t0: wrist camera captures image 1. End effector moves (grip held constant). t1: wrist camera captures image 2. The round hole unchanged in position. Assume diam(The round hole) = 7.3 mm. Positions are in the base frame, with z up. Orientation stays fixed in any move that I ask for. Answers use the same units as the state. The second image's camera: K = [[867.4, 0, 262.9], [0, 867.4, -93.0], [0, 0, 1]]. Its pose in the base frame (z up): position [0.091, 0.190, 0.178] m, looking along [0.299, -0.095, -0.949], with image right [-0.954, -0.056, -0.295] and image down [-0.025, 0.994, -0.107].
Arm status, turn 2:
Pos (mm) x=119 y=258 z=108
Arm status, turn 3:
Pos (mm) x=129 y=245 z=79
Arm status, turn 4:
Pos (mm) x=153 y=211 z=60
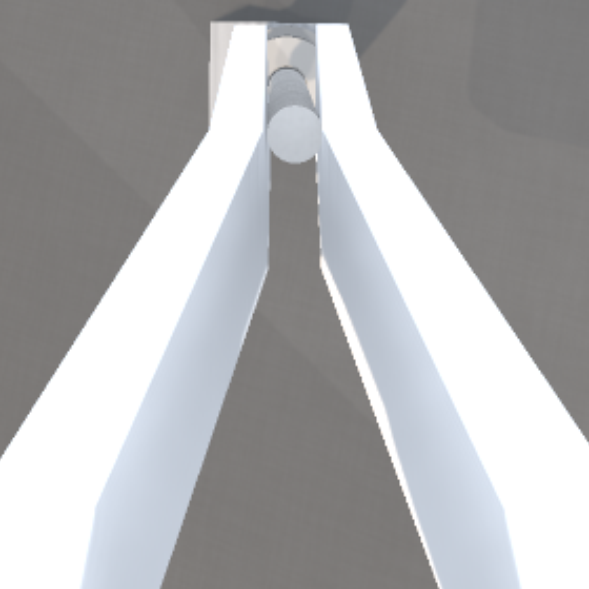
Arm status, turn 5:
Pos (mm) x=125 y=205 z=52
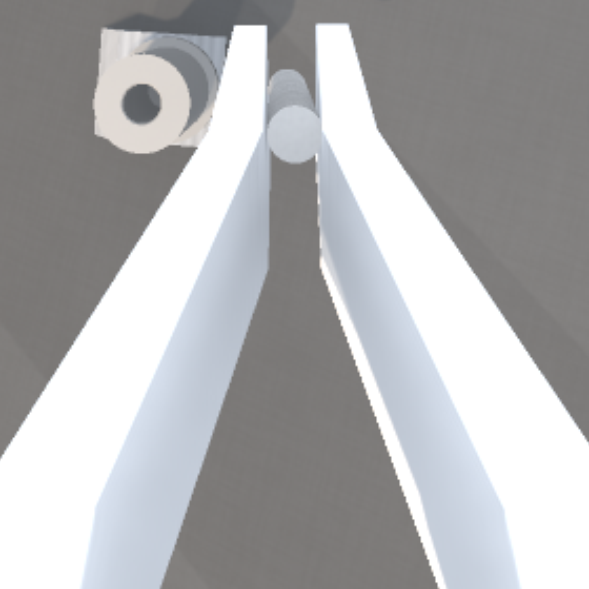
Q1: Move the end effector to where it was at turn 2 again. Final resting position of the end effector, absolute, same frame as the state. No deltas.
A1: x=119 y=258 z=108
